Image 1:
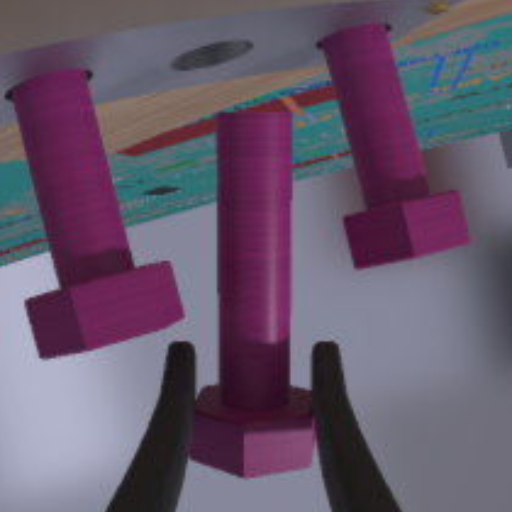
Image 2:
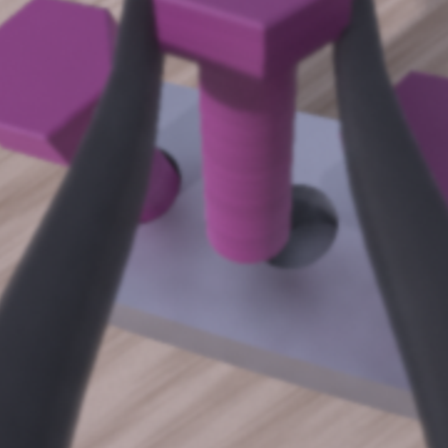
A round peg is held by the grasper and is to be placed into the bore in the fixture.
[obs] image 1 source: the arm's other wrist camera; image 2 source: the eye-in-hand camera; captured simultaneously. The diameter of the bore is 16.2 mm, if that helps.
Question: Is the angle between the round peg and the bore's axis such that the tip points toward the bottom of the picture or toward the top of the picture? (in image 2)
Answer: Down
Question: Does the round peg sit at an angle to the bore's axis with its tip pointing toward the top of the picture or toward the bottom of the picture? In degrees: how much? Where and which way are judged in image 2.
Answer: 9° down
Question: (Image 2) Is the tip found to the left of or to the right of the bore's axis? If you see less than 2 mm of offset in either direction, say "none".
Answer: Left
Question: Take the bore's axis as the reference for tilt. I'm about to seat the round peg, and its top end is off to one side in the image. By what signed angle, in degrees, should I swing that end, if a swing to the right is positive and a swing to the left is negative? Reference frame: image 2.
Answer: -14°
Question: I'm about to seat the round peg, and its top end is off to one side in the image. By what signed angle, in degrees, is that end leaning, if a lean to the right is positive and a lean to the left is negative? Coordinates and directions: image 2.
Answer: 14°
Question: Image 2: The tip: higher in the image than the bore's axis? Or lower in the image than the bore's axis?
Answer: Lower
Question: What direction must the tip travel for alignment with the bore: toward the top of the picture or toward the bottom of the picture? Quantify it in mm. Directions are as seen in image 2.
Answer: 5.3 mm up
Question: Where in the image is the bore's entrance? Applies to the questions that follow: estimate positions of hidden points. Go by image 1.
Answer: (211, 55)
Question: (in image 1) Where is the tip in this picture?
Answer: (254, 112)
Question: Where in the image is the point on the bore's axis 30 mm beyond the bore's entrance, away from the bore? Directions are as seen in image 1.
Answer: (251, 207)
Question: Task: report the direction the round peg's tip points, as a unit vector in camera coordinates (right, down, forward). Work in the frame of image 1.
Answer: [0.00, -0.95, -0.30]
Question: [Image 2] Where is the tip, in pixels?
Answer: (247, 228)
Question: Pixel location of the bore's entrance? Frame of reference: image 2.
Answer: (293, 226)
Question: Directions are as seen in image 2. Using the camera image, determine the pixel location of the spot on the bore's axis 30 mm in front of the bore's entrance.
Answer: (250, 154)
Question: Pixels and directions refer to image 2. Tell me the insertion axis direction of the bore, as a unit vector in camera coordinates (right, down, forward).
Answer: [0.25, 0.52, 0.82]
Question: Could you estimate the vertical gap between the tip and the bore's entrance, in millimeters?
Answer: 13.7
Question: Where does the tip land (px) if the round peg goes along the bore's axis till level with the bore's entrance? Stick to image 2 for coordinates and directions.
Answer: (267, 256)
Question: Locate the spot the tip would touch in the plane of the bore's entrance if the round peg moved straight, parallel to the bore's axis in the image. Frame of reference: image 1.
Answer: (235, 42)
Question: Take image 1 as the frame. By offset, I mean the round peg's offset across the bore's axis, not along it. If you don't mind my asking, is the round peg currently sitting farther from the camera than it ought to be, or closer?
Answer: closer
